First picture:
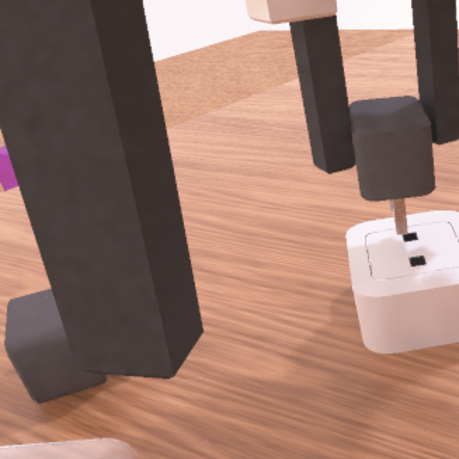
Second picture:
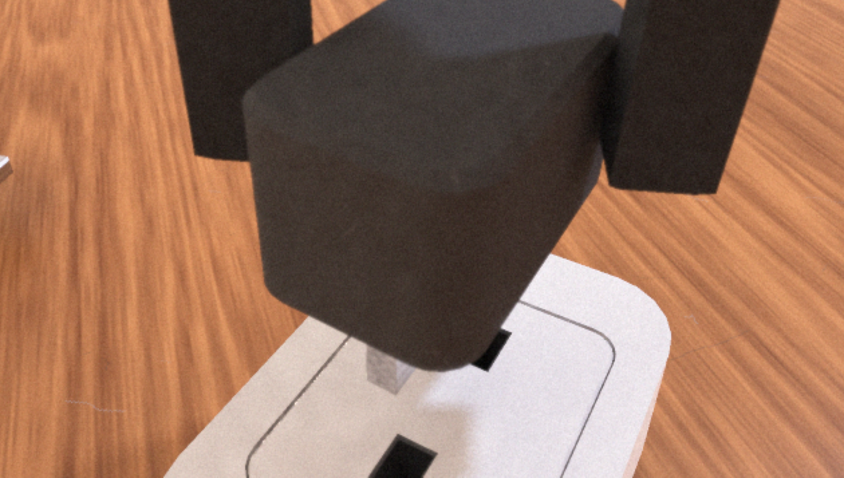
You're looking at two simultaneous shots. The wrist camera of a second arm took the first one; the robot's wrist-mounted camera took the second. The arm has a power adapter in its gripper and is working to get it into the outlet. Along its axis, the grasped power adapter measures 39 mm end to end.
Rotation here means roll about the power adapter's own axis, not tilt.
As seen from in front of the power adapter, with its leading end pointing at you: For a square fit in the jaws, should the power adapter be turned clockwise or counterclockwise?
clockwise

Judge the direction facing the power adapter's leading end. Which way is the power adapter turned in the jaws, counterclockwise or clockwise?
counterclockwise

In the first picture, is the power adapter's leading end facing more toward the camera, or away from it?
away
